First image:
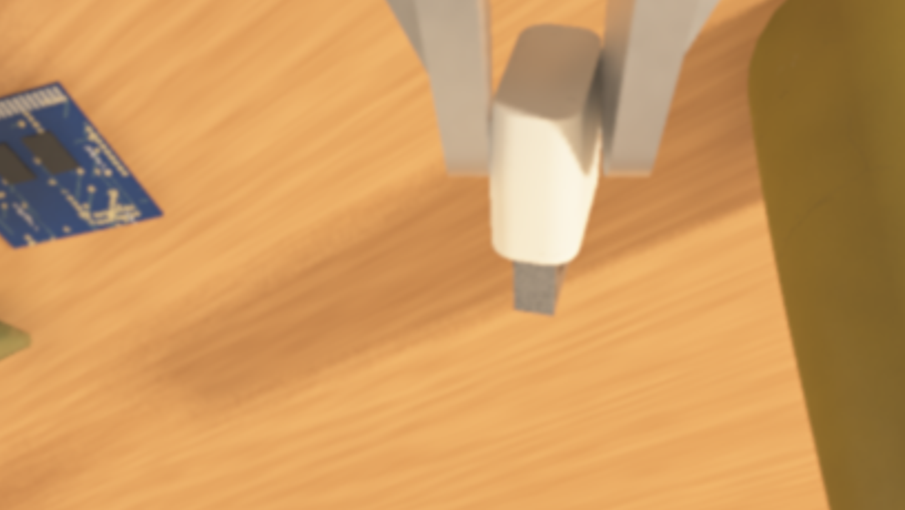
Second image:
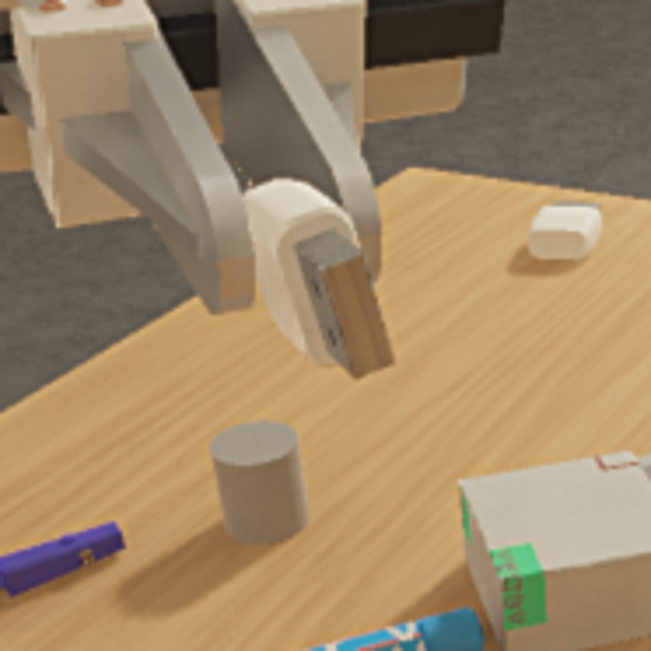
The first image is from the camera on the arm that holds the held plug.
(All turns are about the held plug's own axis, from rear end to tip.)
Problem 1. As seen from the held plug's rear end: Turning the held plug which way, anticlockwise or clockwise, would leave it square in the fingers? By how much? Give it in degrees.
Anticlockwise, 12°
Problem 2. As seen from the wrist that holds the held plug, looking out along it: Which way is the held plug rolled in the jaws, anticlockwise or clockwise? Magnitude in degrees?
Clockwise, 12°
